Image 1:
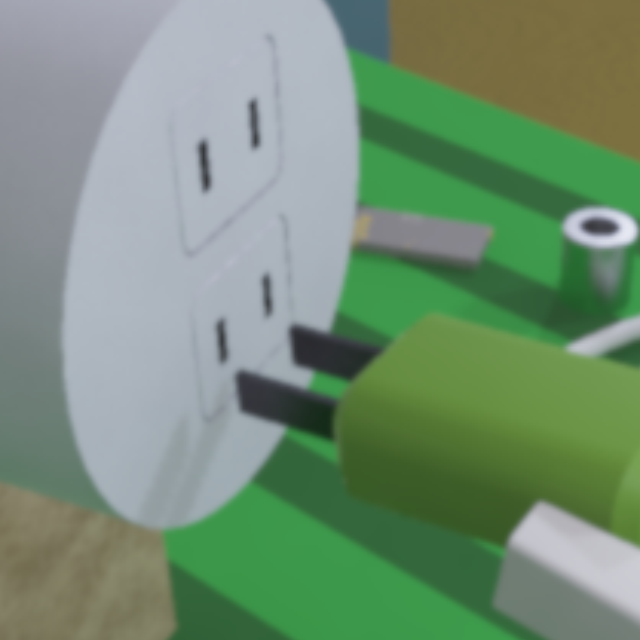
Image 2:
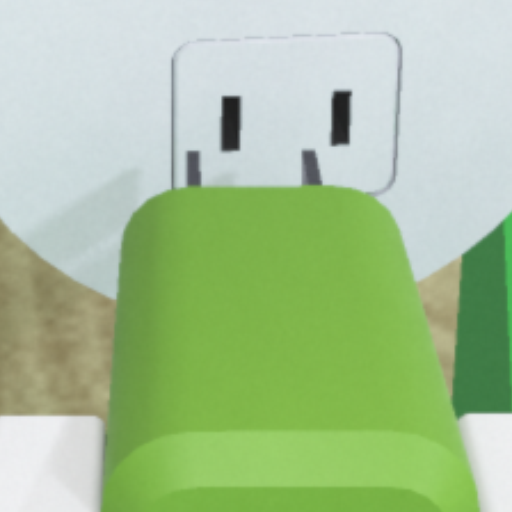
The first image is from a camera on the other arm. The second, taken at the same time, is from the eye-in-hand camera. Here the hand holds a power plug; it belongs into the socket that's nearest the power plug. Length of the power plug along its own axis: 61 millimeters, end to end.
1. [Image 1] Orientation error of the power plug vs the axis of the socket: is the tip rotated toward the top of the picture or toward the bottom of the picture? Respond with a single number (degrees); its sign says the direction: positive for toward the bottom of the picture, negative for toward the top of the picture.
-1
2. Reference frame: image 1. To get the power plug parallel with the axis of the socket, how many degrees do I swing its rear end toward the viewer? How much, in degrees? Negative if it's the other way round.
-7
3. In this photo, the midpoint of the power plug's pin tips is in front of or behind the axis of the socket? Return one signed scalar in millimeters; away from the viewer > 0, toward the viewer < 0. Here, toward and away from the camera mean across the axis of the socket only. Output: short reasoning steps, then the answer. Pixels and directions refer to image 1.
Image 1: tip at (265, 366), socket at (245, 317)
Image 2: tip at (250, 174), socket at (286, 121)
Let g be the gap along the axis, d the offset away from image 1's camera, and s the offset downward in image 1
s ≈ 5.8 mm
In image 1 it looks 4.2 mm out along the axis: 0.9 g + 0.44 d - 0.01 s = 4.2
In image 2 it looks -5.8 mm across the axis (right is positive): 0.53 d - 0.85 s = -5.8
Solving: g = 5.5 mm, d = -1.6 mm
=> -1.6
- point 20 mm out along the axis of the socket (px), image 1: (375, 351)
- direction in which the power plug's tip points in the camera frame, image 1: [-0.89, -0.28, 0.37]
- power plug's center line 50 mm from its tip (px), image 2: (281, 469)
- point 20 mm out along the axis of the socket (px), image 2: (321, 214)
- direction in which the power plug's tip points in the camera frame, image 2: [0.01, -0.27, 0.96]
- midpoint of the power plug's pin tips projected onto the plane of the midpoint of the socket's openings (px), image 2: (243, 150)
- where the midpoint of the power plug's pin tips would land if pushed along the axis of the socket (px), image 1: (229, 356)
